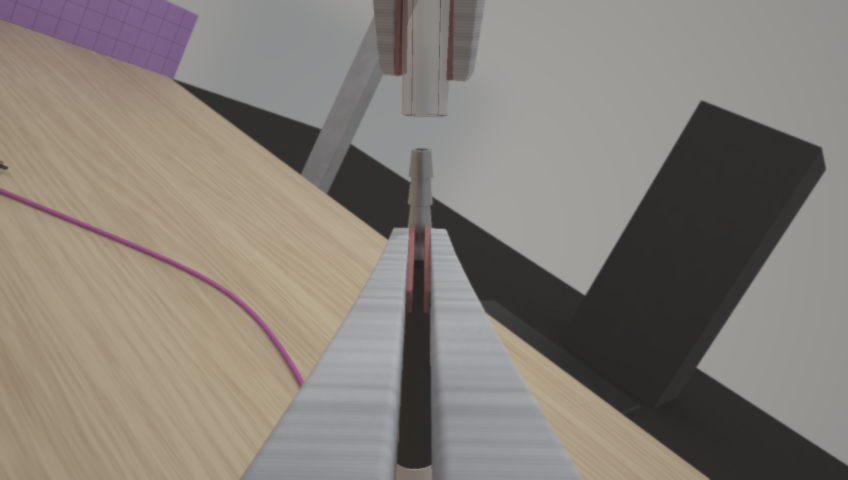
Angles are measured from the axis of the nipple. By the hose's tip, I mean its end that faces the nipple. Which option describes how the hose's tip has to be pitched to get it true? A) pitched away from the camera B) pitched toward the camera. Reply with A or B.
A
